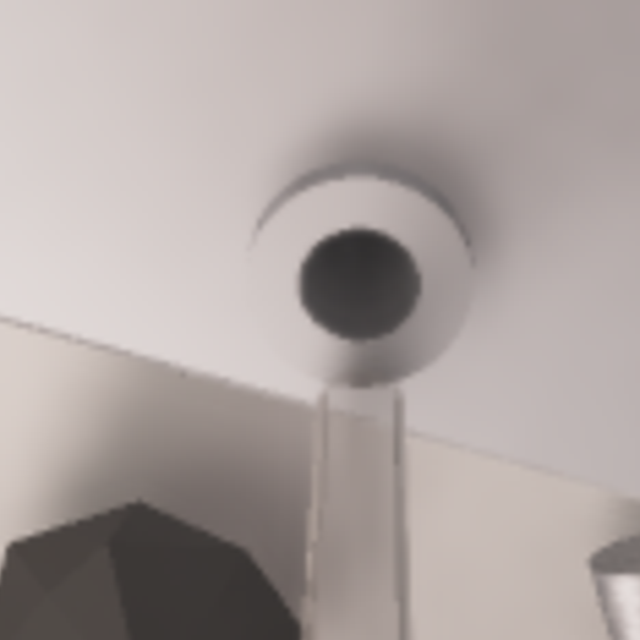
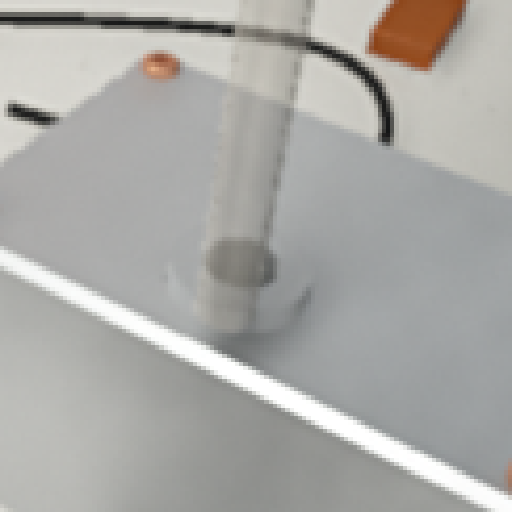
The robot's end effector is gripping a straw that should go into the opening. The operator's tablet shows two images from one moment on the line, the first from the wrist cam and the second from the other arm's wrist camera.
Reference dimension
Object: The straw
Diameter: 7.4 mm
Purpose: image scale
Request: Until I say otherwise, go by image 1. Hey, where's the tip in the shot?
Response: [360, 408]
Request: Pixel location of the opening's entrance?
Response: [359, 284]
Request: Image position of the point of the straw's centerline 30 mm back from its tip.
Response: [357, 605]
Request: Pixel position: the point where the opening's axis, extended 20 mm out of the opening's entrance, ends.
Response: [357, 394]
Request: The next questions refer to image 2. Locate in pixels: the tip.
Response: [224, 310]
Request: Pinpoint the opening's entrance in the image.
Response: [241, 263]
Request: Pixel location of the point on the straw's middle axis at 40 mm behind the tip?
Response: [273, 23]
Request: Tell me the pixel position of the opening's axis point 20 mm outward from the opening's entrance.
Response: [263, 136]
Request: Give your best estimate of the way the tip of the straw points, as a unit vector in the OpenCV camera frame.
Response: [-0.08, 0.73, 0.68]
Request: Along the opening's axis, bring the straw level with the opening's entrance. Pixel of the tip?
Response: [224, 315]
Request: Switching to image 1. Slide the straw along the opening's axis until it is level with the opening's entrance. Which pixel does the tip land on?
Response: [360, 403]
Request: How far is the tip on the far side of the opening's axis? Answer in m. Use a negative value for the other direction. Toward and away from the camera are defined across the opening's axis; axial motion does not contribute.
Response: 0.0109
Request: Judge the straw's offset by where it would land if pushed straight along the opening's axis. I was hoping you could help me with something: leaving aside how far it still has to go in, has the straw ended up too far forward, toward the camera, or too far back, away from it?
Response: back
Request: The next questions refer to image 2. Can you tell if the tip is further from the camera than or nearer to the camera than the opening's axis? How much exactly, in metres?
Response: Nearer, 0.0108 m
